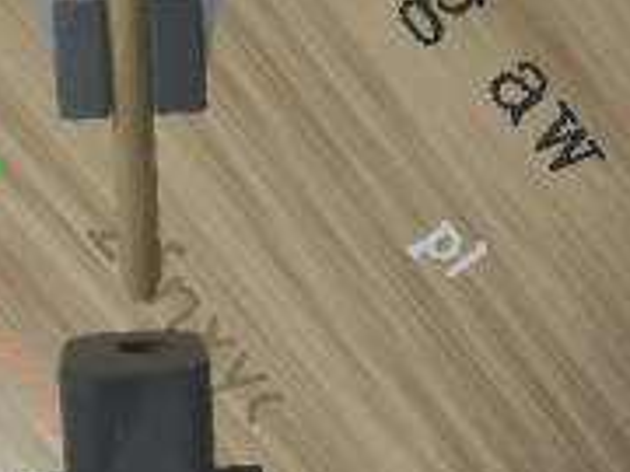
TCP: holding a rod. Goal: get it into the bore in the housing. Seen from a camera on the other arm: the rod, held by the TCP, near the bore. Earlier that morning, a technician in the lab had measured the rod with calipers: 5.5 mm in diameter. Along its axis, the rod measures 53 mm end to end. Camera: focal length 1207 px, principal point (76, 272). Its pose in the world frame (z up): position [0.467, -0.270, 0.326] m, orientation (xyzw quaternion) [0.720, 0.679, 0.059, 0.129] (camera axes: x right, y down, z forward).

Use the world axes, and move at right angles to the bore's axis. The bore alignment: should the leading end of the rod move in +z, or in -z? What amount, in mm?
1 mm +z
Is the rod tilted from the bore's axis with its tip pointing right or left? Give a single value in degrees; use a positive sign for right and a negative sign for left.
0
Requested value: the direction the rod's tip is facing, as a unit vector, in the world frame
[1.00, 0.00, 0.08]
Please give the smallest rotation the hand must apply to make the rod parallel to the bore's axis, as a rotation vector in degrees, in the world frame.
[0, 0, 0]
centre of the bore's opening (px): (145, 345)
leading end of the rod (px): (142, 300)
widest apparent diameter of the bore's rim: 54 px
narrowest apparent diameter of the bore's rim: 13 px
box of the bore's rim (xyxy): [118, 339, 172, 352]
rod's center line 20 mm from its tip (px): (134, 150)
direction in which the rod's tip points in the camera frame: [0.06, 0.98, 0.18]
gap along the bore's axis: 6 mm
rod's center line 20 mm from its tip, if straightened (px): (134, 150)
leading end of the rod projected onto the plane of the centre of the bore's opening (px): (144, 344)
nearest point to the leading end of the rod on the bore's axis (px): (142, 301)
